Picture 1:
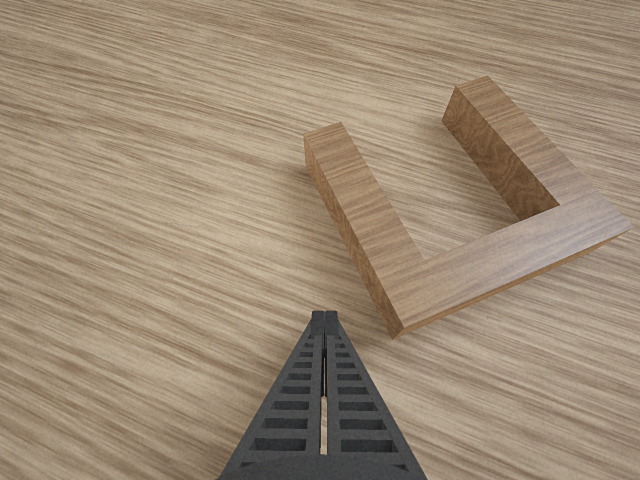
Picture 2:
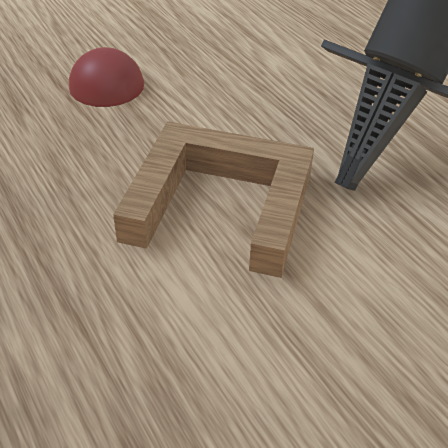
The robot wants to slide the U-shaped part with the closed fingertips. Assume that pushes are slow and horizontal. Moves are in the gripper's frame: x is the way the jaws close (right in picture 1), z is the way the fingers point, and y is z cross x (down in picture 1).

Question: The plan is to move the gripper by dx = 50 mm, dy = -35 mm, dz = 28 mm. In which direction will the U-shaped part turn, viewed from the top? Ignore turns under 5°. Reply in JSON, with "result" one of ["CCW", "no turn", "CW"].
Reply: {"result": "no turn"}
